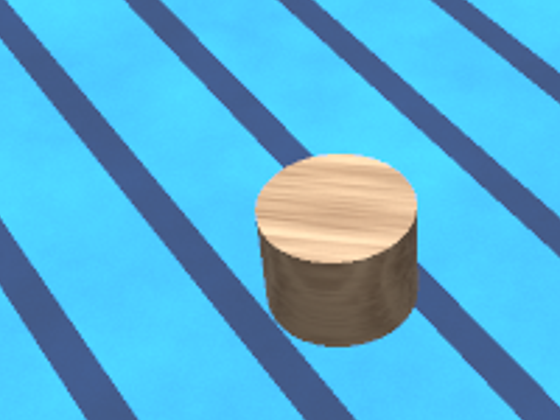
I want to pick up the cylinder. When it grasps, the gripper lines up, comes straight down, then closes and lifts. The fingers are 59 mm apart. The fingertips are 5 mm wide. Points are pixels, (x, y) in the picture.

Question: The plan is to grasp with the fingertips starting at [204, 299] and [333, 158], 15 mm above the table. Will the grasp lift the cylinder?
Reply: No
